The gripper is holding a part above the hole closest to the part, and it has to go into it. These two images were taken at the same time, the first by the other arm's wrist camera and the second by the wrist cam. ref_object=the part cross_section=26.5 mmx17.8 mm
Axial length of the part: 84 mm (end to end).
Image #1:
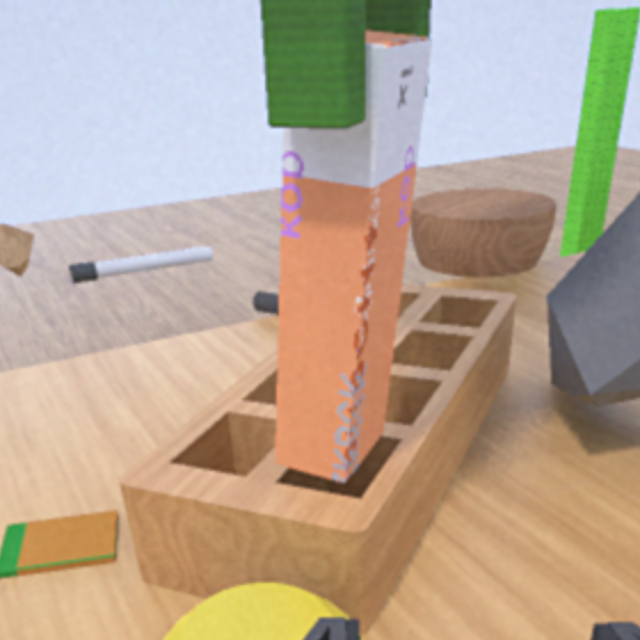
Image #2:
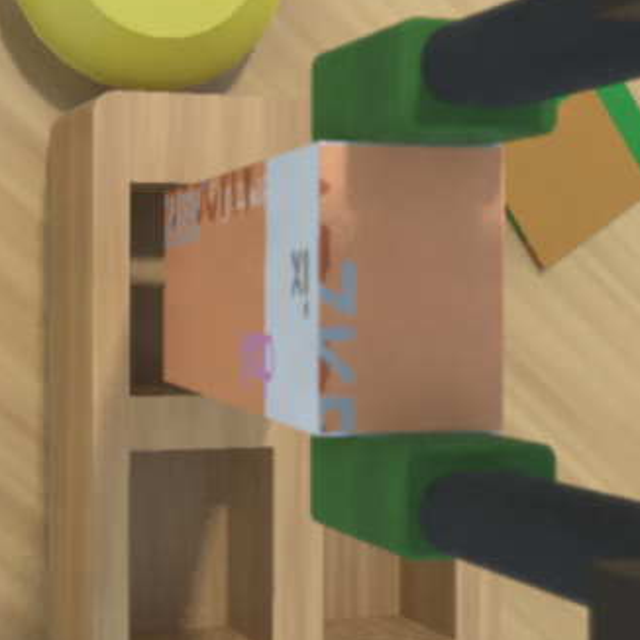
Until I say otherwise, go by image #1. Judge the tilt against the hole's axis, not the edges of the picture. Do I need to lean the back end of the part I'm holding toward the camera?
No.

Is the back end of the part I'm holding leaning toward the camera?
Yes.

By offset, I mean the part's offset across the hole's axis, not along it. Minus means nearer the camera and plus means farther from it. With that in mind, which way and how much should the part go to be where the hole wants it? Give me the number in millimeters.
-0.7 mm

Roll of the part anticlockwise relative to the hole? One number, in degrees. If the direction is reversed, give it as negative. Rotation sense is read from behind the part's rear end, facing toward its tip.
-0.1

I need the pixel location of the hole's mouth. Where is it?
[341, 460]

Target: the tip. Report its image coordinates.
[331, 447]

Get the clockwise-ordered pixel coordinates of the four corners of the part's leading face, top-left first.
[319, 416], [383, 432], [345, 483], [275, 463]

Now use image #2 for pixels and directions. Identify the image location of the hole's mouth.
[202, 289]

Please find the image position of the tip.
[225, 287]

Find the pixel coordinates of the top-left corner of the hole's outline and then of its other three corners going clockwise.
[129, 181], [274, 185], [273, 393], [129, 396]

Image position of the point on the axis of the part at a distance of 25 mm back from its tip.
[265, 287]

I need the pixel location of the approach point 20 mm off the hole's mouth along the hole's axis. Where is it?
[247, 289]

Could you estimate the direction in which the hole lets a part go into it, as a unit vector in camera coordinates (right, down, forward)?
[-0.30, 0.00, 0.95]

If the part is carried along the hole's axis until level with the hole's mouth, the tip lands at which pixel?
[218, 287]

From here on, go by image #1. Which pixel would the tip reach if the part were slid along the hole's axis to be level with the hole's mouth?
[331, 459]
